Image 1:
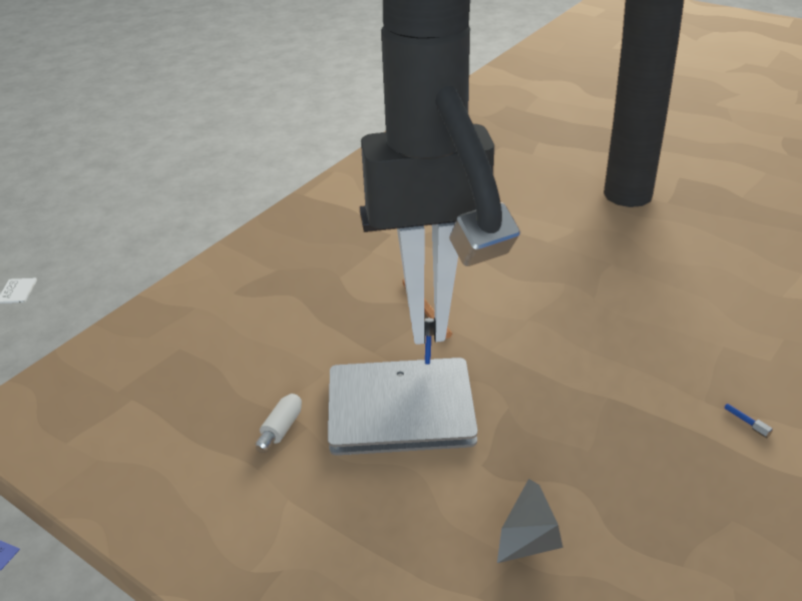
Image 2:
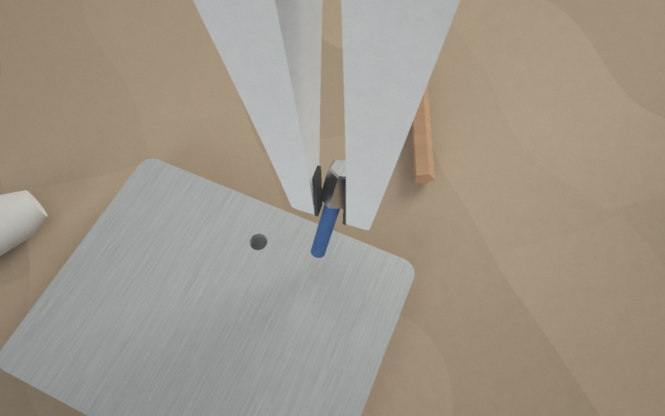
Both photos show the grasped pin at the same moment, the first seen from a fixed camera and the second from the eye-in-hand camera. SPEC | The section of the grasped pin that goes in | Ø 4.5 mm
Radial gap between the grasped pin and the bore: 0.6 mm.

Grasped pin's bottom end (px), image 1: x=427, y=363
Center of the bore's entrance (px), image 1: x=400, y=373
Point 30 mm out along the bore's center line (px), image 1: x=398, y=343
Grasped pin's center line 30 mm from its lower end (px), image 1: x=429, y=325
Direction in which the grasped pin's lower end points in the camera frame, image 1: [-0.03, 0.96, 0.29]
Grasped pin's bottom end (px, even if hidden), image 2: x=317, y=253
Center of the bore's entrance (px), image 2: x=258, y=241
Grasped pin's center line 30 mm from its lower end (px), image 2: x=340, y=180
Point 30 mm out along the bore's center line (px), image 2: x=243, y=196
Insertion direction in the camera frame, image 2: [0.00, 0.46, 0.89]
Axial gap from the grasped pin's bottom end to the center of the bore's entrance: 7 mm
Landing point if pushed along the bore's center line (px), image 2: x=318, y=261
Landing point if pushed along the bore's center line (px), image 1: x=427, y=370

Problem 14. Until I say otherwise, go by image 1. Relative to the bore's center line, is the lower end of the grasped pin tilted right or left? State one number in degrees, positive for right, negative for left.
-4

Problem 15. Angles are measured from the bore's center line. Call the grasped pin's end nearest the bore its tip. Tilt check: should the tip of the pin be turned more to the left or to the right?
right

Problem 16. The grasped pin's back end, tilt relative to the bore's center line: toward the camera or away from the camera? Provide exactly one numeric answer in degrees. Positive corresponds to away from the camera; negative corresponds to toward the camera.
21

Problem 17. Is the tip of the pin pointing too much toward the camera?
Yes

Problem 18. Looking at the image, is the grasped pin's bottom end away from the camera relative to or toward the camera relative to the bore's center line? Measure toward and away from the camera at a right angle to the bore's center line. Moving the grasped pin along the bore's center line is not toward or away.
Away

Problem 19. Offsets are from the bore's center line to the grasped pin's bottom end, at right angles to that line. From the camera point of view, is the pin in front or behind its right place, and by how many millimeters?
Behind, 2 mm

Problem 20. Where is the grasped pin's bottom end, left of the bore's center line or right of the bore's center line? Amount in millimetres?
Right, 20 mm

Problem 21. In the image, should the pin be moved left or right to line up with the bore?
Left

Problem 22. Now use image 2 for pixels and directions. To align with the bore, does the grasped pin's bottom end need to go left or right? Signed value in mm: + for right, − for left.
-17

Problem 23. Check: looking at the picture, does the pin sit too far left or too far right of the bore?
Too far right
